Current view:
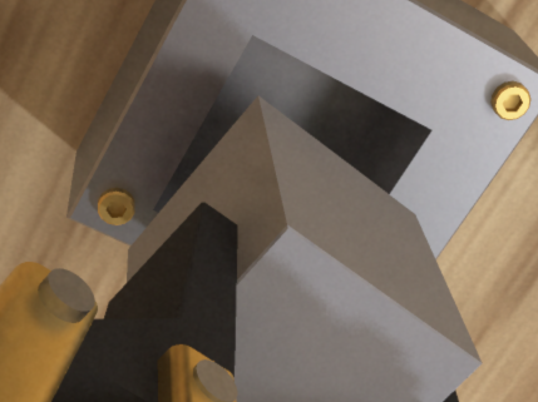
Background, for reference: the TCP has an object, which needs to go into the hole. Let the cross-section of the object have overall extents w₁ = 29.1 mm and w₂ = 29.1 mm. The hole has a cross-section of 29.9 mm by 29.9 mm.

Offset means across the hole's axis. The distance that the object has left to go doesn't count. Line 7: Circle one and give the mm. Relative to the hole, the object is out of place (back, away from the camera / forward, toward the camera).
Back, away from the camera, 4.9 mm
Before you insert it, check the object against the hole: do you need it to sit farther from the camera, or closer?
Closer
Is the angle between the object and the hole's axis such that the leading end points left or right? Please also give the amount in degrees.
0°
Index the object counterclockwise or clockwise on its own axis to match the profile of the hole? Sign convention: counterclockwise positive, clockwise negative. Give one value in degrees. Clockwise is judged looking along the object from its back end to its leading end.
+10
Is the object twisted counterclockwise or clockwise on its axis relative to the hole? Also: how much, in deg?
clockwise, 10°
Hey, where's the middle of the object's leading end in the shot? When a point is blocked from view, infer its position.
[271, 230]
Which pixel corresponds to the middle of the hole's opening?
[291, 170]
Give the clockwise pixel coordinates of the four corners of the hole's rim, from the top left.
[252, 34], [432, 130], [325, 289], [152, 210]
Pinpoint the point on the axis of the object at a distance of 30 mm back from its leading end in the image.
[294, 345]
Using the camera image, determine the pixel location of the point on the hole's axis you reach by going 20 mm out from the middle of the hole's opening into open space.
[307, 233]
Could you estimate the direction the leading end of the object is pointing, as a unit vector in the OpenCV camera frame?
[-0.08, -0.49, 0.87]
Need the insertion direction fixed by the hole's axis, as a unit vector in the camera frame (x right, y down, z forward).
[-0.08, -0.49, 0.87]
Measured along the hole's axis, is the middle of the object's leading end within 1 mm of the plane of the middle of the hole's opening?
no
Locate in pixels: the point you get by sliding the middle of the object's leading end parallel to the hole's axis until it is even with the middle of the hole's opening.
[267, 206]
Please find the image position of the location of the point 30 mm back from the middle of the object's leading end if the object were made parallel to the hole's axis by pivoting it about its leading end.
[294, 345]
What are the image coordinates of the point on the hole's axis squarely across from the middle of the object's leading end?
[297, 193]
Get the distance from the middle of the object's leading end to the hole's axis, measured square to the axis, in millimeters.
6.7 mm
